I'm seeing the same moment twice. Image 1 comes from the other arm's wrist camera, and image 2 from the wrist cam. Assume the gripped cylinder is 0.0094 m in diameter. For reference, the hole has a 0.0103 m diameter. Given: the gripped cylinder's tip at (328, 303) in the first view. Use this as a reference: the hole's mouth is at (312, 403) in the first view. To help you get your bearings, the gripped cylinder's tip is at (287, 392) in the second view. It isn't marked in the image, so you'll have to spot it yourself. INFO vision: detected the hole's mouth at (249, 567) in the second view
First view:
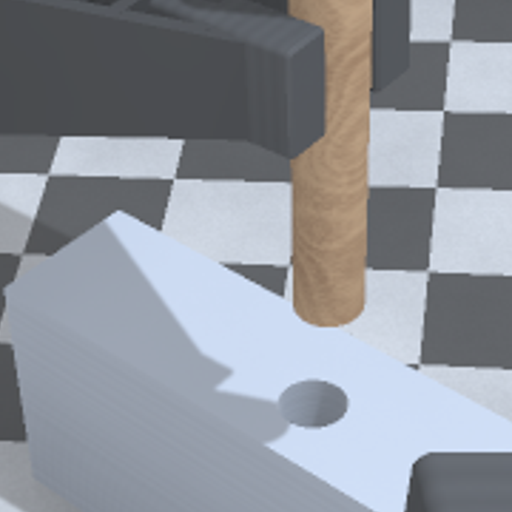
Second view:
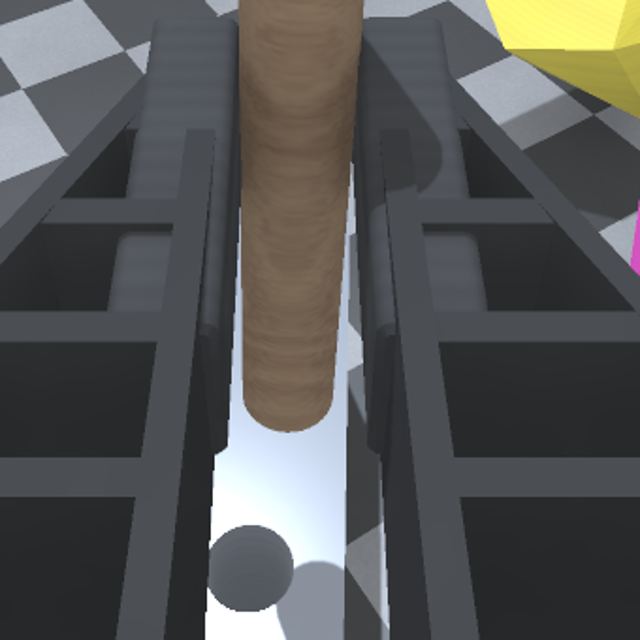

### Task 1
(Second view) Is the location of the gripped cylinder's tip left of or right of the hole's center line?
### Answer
Right
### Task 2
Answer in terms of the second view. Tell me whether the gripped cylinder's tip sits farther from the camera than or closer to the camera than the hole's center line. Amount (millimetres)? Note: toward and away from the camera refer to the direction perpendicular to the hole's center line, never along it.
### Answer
6.0 mm farther
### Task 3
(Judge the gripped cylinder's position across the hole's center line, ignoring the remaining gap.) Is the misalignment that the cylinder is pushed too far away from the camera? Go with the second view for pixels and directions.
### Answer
Yes
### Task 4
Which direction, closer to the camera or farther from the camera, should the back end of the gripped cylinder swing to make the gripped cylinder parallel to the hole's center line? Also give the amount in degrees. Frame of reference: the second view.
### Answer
1° closer
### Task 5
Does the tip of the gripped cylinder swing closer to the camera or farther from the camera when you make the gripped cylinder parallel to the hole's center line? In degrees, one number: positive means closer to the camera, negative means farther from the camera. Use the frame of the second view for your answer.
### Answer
-1
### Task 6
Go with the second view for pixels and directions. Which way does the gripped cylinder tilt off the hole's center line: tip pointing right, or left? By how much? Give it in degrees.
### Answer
2° left
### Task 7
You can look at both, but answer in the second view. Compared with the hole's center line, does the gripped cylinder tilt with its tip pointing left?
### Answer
Yes
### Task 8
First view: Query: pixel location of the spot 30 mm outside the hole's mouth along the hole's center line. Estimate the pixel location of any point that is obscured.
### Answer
(313, 237)
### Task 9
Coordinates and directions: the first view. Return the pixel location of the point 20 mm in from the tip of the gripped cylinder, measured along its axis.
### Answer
(329, 182)
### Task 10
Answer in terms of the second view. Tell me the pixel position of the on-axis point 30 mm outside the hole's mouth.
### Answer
(237, 420)
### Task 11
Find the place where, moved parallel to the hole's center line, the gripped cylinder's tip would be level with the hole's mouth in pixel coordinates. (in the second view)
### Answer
(291, 514)
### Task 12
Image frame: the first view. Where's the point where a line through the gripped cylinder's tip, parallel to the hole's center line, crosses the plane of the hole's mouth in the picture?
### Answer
(327, 440)
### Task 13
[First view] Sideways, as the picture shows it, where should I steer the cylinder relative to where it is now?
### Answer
Further left
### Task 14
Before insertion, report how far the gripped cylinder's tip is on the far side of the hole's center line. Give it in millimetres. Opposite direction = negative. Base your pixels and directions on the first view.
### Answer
-7.6
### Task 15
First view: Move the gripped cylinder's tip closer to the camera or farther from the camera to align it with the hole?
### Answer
Farther
